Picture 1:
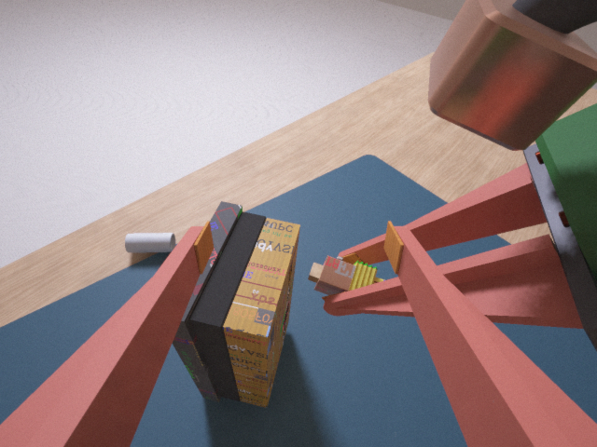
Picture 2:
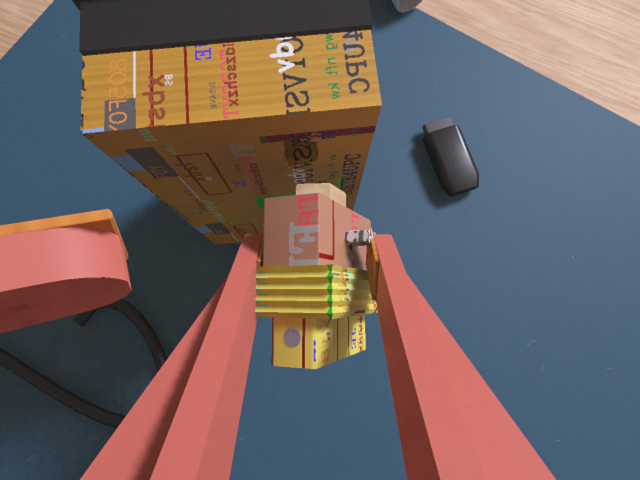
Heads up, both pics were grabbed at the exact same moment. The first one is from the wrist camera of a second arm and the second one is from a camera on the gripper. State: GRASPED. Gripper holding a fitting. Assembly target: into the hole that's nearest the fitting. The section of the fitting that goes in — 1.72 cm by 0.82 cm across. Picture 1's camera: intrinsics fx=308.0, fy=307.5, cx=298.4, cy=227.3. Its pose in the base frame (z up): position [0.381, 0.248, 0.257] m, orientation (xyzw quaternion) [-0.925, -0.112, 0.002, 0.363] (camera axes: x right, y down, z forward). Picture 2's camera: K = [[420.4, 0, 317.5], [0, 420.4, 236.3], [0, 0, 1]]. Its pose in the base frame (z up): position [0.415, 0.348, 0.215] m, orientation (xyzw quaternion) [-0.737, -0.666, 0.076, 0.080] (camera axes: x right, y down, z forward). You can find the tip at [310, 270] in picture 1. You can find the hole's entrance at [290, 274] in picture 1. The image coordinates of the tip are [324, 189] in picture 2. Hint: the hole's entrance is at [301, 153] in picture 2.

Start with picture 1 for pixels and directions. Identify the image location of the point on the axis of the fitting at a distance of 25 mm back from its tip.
[351, 285]
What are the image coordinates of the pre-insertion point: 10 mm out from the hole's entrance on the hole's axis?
[307, 277]
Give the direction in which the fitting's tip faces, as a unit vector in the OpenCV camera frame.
[-0.94, -0.33, 0.09]
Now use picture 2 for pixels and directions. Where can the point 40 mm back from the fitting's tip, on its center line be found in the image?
[324, 342]
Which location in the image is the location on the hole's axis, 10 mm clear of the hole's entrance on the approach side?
[304, 188]
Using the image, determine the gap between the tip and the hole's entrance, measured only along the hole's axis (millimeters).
11.0 mm
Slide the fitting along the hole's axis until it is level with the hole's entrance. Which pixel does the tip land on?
[319, 151]
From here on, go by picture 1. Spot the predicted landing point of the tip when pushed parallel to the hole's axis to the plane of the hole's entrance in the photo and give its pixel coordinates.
[292, 266]
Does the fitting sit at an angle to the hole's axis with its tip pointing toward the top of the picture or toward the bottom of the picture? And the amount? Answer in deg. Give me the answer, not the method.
up, 7.6°
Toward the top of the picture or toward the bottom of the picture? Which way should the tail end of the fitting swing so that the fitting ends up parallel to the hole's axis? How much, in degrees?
up, 7.6°
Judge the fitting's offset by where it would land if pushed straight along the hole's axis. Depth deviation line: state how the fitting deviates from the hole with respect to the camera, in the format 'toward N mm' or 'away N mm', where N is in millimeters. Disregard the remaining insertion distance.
away 2.7 mm
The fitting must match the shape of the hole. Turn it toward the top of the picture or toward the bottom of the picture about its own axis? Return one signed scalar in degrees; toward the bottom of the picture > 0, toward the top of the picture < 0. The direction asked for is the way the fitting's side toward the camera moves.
-23.8
